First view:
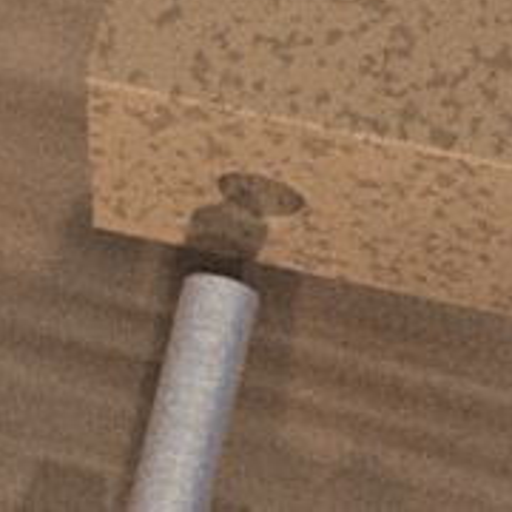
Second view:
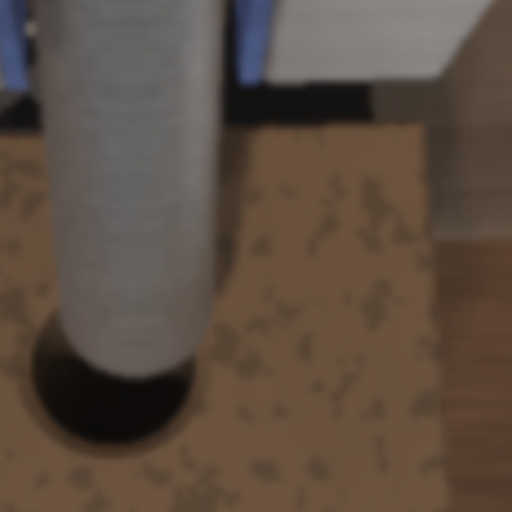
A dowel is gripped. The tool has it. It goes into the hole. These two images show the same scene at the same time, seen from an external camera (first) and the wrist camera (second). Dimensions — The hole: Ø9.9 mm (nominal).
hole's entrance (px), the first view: [258, 200]
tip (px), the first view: [221, 290]
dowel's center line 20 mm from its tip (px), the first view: [179, 463]
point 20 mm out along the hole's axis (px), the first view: [218, 358]
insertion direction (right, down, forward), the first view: [0.26, -0.78, 0.56]
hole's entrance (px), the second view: [113, 360]
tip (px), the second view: [136, 304]
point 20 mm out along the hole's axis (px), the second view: [105, 264]
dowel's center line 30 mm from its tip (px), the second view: [129, 29]
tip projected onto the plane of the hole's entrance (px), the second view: [138, 358]
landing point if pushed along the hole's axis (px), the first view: [245, 198]

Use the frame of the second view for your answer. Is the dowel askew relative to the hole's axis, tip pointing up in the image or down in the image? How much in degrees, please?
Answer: down, 9°

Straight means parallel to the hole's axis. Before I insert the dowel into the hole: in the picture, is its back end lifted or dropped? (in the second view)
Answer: Lifted

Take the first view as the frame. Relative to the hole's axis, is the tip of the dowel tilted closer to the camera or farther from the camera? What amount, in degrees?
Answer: closer, 9°
